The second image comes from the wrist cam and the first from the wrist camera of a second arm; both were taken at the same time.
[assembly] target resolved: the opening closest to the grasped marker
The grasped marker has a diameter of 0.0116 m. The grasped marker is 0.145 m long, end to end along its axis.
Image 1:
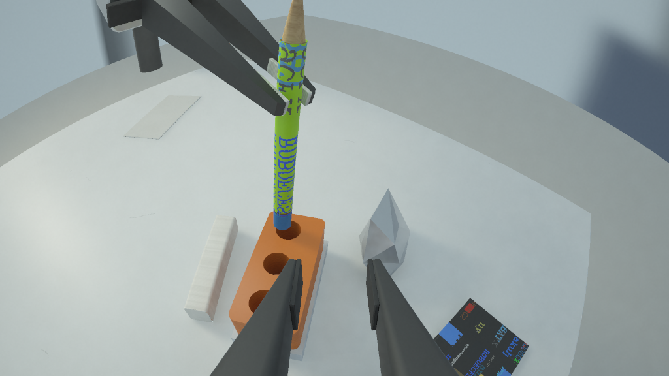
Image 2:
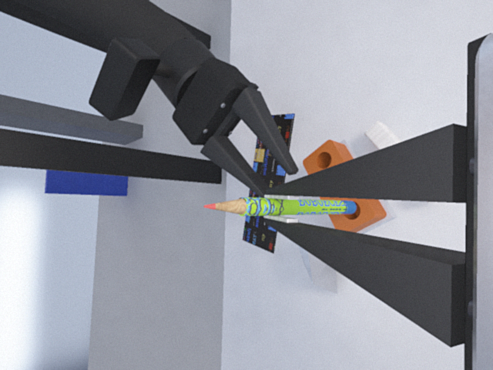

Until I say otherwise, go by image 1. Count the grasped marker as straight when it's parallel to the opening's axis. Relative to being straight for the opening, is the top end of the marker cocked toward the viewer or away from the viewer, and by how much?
Toward the viewer, 4°
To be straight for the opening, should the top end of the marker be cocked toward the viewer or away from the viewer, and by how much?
Away from the viewer, 4°
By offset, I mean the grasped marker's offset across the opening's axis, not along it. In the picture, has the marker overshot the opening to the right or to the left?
It has overshot to the left.
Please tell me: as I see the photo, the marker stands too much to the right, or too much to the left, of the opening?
Too much to the left
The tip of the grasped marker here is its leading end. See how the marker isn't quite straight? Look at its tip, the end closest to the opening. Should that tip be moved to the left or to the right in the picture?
Right
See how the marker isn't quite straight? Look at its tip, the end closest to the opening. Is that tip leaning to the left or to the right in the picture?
Left
